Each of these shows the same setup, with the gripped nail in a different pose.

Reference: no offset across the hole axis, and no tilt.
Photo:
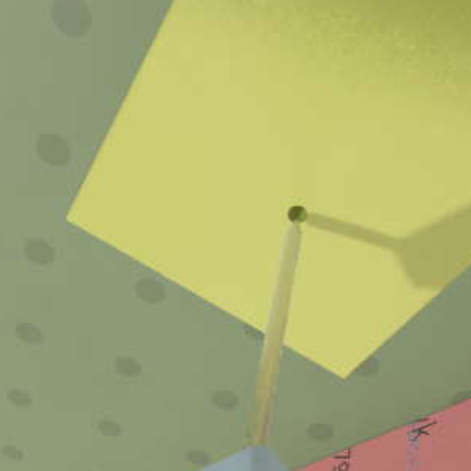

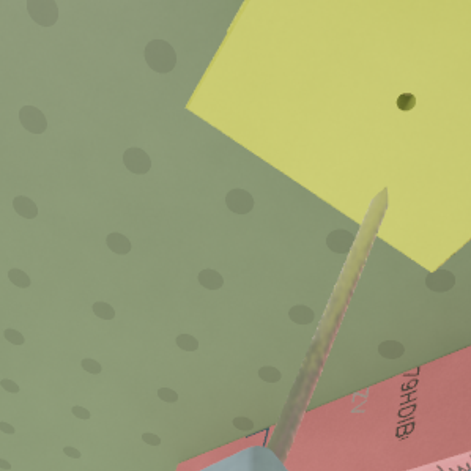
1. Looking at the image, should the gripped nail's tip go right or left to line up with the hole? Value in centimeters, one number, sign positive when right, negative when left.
+0.1

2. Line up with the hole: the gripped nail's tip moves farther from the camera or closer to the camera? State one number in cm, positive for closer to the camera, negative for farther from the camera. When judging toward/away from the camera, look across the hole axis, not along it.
-0.1
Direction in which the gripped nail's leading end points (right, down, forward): [0.38, -0.76, 0.52]
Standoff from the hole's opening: 2.3 cm

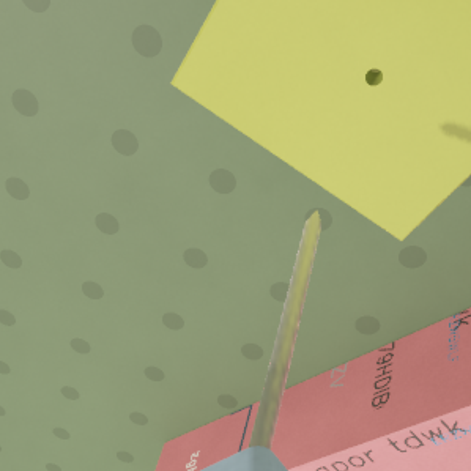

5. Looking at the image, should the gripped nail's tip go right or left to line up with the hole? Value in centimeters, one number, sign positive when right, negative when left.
+0.4

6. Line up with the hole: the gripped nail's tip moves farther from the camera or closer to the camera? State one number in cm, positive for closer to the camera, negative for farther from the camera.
+0.3
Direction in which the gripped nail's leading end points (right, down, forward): [0.23, -0.74, 0.64]
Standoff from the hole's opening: 3.2 cm

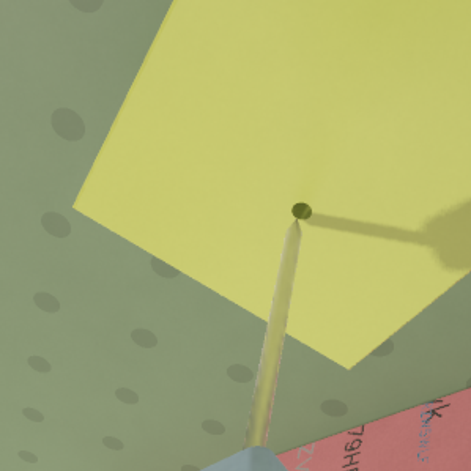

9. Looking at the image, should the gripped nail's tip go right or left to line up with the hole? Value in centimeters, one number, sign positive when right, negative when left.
0.0

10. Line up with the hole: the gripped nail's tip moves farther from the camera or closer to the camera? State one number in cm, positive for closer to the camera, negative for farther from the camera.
+0.1
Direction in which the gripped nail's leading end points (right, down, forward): [0.19, -0.72, 0.67]
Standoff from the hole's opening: 0.1 cm

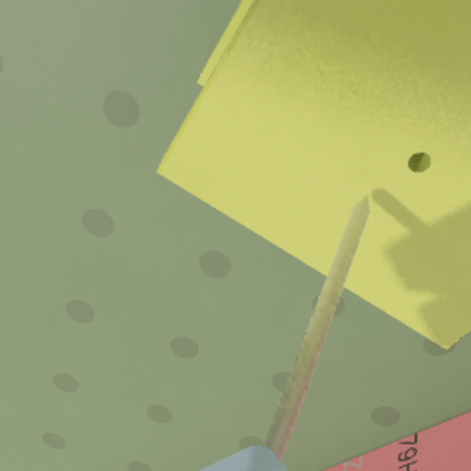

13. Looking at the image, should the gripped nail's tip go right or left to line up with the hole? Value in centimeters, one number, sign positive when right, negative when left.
+0.6

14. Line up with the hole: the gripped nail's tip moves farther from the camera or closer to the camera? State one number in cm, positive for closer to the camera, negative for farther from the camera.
+0.3
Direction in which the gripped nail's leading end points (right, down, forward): [0.34, -0.75, 0.56]
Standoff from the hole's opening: 0.2 cm

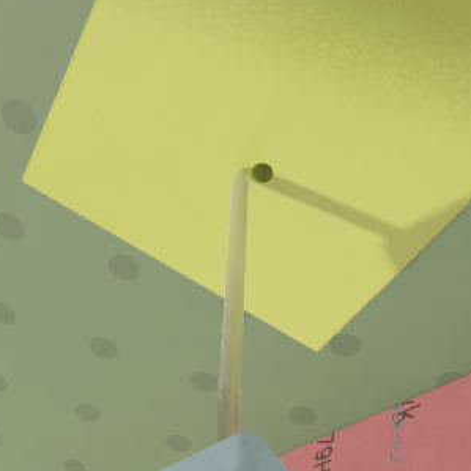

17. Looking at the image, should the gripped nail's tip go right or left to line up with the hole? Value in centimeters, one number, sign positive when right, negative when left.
+0.3
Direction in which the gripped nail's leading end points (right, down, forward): [0.06, -0.80, 0.60]
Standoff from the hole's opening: 0.0 cm
